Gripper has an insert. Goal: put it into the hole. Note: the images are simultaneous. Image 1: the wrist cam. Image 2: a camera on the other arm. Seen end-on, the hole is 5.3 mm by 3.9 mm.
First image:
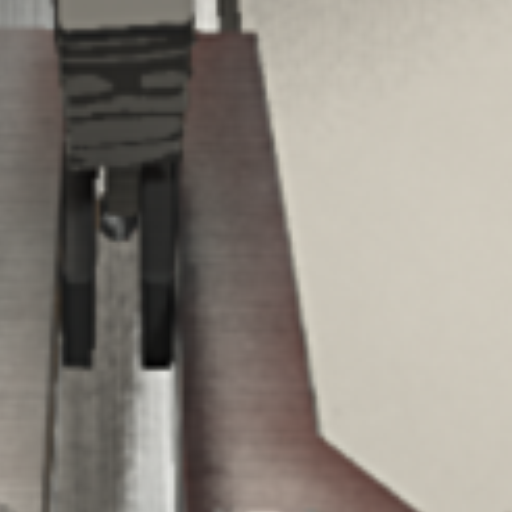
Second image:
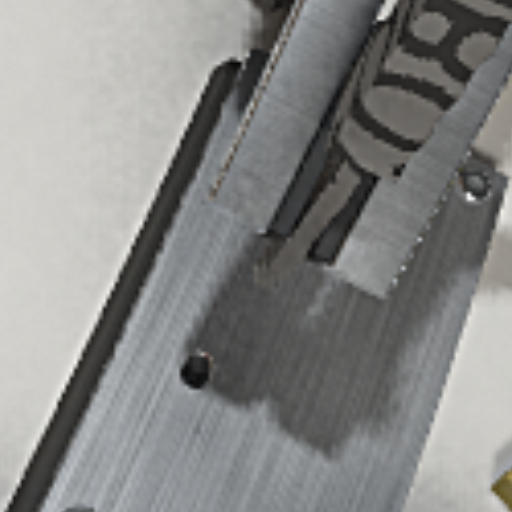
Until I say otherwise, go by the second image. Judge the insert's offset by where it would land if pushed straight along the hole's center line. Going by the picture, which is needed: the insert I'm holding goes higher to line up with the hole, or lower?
lower
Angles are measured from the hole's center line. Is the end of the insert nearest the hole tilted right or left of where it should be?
left
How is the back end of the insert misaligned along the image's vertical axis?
Tilted up
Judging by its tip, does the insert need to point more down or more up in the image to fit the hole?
up
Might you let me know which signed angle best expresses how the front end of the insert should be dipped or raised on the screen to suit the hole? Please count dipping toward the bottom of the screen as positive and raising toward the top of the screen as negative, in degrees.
-5.8°
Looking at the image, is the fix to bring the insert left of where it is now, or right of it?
The fix is to bring it left.
